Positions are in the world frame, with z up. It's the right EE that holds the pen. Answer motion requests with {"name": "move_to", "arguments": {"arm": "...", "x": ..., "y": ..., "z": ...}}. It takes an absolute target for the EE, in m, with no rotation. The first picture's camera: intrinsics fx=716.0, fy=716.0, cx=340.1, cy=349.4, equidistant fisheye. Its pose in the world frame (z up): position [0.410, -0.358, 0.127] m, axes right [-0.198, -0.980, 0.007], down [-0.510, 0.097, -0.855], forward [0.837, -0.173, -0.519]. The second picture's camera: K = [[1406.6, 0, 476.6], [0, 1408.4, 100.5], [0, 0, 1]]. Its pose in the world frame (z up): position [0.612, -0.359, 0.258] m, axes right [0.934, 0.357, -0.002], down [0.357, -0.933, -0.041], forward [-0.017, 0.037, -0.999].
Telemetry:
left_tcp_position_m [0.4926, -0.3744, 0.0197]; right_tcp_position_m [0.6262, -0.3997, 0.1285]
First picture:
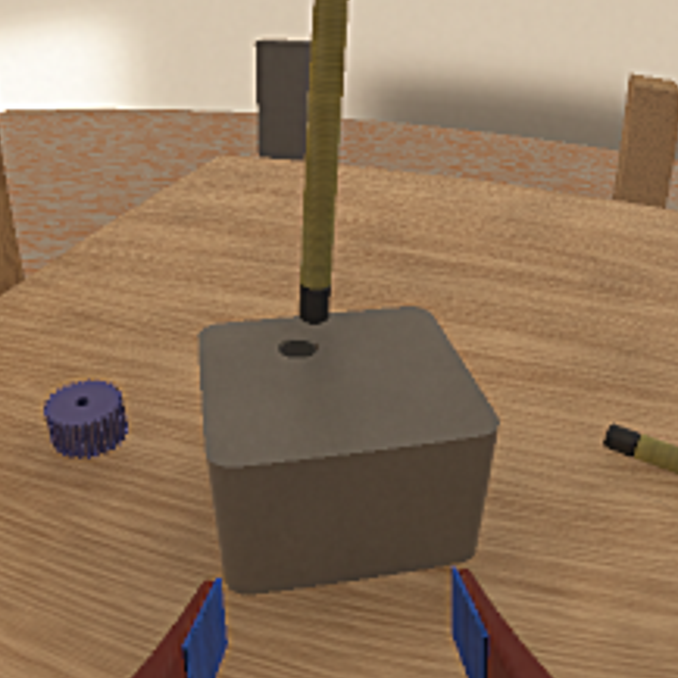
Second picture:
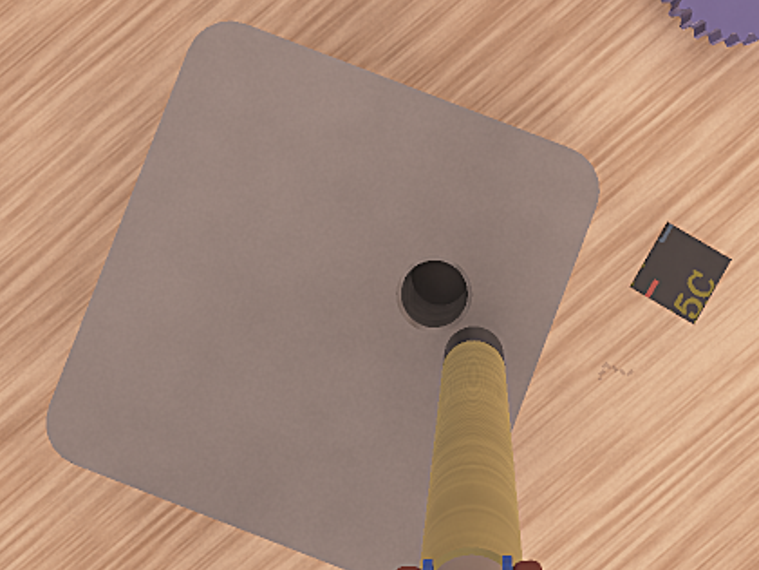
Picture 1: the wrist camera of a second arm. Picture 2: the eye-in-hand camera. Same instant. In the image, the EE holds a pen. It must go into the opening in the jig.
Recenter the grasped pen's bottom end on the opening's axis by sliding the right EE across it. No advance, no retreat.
{"name": "move_to", "arguments": {"arm": "right", "x": 0.6159, "y": -0.3927, "z": 0.1285}}
